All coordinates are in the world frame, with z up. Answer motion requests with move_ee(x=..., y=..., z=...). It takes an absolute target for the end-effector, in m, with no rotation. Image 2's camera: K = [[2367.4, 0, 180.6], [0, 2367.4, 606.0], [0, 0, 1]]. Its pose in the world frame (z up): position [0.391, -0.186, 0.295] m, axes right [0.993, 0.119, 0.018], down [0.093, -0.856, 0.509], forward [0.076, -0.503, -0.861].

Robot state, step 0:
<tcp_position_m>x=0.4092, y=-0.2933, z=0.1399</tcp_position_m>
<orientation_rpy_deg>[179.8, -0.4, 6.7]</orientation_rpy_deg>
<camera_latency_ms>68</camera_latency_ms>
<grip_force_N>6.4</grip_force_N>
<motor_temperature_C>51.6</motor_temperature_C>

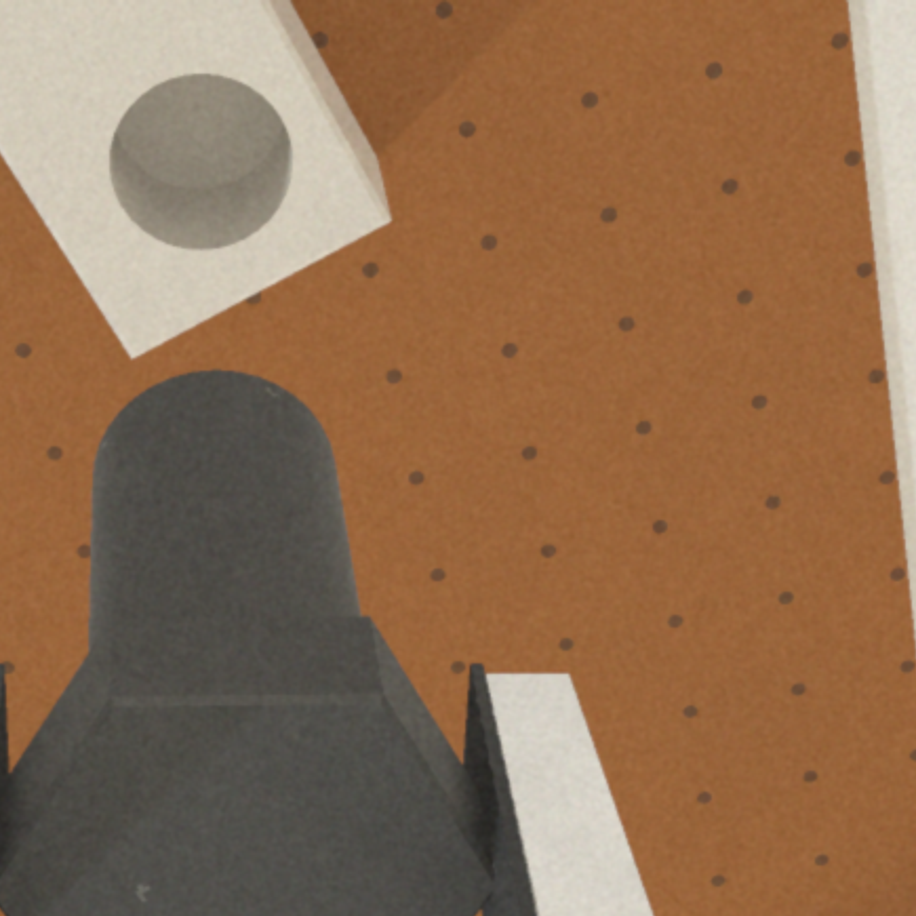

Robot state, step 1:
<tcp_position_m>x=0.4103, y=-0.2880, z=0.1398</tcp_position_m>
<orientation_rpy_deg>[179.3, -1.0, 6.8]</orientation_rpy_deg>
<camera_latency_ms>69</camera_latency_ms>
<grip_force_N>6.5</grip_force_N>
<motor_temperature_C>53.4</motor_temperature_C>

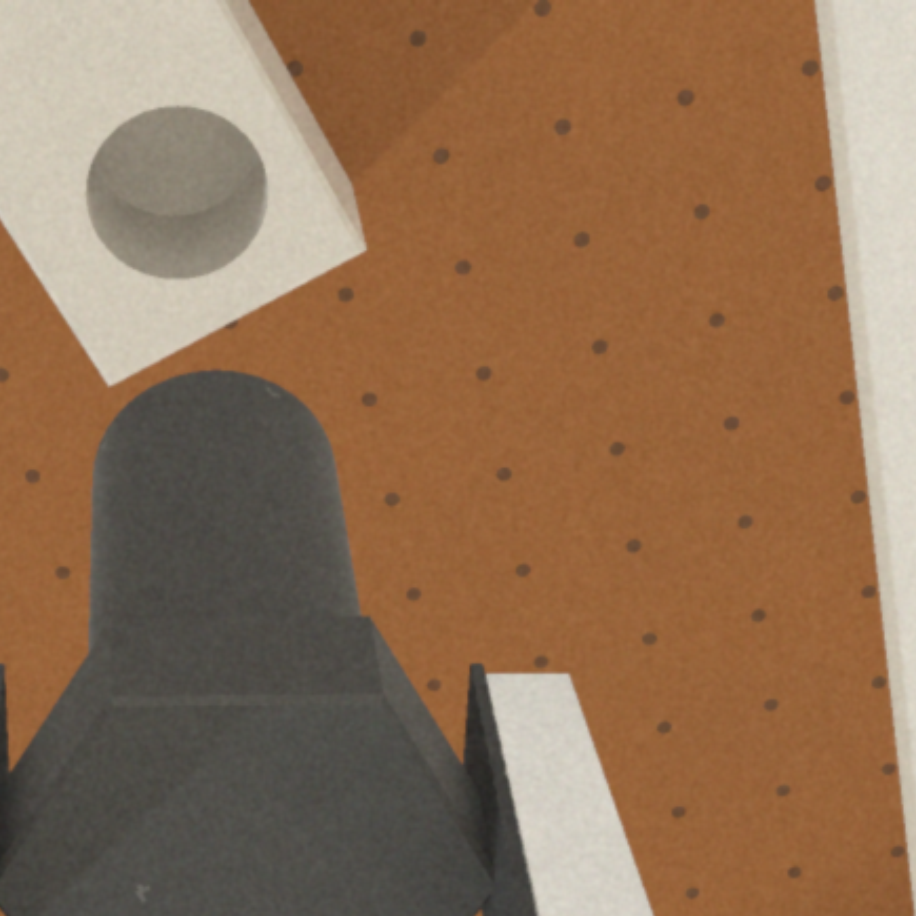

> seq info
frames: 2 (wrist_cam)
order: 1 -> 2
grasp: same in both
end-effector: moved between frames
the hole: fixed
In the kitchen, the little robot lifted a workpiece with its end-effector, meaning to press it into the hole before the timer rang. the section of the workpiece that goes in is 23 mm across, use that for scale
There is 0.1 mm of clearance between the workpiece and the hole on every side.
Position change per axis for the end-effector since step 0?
x=0.0011, y=0.0053, z=-0.0001

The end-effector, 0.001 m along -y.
move_ee(x=0.4103, y=-0.2890, z=0.1398)
